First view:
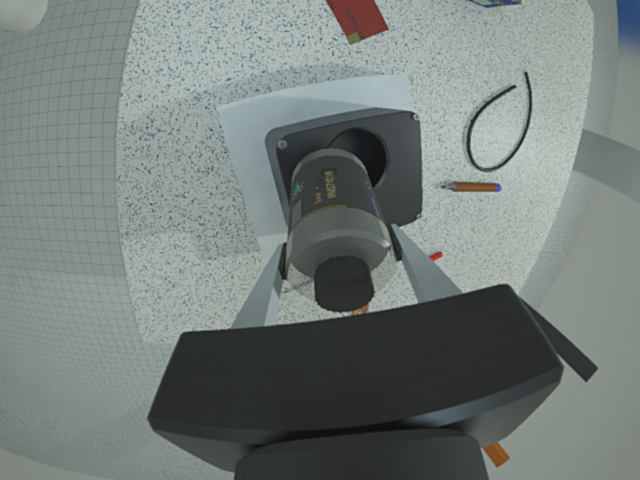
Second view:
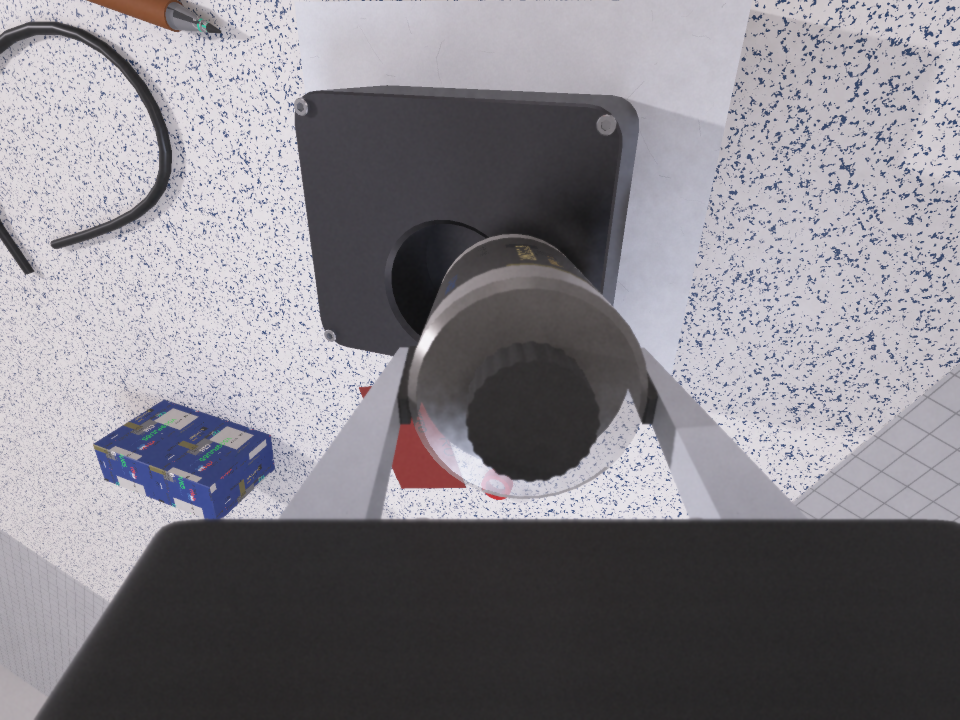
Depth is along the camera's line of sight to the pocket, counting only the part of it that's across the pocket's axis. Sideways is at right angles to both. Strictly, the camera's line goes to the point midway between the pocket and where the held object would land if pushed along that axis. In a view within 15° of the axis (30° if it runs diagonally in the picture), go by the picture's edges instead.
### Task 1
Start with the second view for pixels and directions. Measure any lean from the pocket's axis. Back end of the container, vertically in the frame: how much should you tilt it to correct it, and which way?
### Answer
10°, down
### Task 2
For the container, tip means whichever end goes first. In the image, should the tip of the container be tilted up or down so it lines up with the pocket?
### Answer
up
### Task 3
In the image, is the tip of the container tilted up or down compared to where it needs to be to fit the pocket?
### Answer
down
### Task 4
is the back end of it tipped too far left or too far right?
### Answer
right
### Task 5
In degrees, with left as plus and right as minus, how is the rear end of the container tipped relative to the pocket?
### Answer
-19°
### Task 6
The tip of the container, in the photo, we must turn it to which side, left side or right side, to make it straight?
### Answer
right
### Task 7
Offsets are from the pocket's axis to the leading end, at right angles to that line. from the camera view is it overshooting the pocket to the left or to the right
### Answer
to the right
